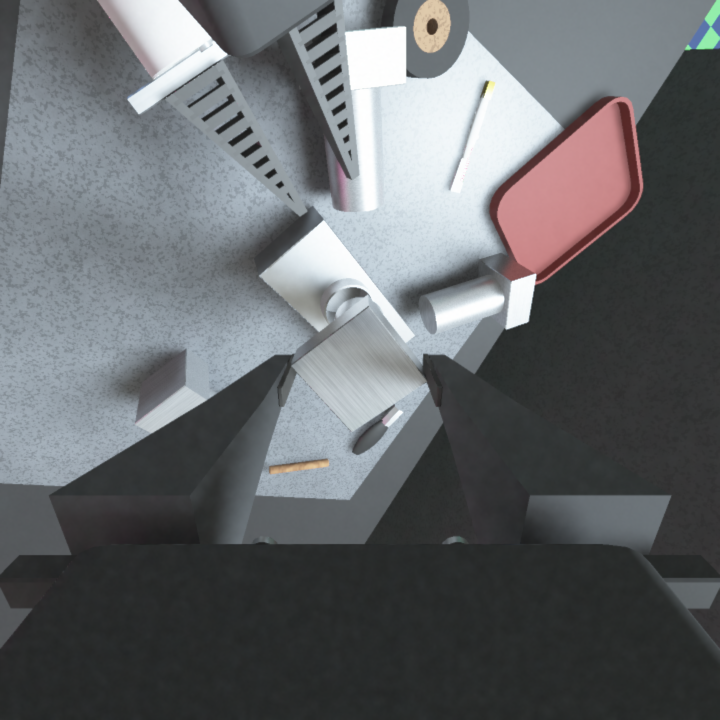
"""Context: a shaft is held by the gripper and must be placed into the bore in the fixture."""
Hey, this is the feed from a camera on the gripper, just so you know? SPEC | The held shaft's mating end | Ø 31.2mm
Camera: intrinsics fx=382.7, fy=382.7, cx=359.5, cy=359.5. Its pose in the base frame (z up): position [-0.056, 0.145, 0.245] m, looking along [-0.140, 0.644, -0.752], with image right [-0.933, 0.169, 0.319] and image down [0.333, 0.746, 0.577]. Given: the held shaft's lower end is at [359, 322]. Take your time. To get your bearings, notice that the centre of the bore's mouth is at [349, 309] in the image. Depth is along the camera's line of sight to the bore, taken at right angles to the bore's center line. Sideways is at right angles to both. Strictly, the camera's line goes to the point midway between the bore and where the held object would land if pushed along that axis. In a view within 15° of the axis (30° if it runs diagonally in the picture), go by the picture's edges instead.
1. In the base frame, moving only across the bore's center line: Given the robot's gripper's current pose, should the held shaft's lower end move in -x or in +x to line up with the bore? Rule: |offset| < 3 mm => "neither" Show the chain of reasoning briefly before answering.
Move right ≈ -0.9 mm, along [-0.96, -0.29, 0.00]
Move away from the camera ≈ -0.4 mm, along [-0.29, 0.96, 0.00]
x: -0.9 × -0.96 + -0.4 × -0.29 = 1.0 mm
So: neither
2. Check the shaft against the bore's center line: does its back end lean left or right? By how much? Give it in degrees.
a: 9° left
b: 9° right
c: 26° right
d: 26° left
a
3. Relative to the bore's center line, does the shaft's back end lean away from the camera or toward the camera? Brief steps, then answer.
Tip at [359, 322]
50 mm back along its center line: [359, 351]
If it were straight, that would be at [390, 371]
The difference has a component of 27.5 px toward the camera
At about 1.46 px/mm, that's 27.5 / 1.46 = 18.8 mm
Its back end leans asin(18.8 / 50) = 22° that way, so its tip points away from the camera
So: toward
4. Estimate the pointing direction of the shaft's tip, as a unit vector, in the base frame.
[-0.25, 0.32, -0.91]
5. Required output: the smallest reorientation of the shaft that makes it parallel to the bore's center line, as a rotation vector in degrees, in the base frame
[-19, -15, 0]
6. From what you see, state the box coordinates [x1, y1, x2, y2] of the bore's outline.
[326, 287, 372, 330]
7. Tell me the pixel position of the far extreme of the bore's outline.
[360, 325]
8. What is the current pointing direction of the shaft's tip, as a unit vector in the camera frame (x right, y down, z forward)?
[0.00, -0.38, 0.93]
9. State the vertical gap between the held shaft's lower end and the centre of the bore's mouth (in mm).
17.1
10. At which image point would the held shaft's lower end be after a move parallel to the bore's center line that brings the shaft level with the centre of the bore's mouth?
[351, 309]
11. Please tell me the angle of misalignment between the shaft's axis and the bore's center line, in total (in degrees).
24
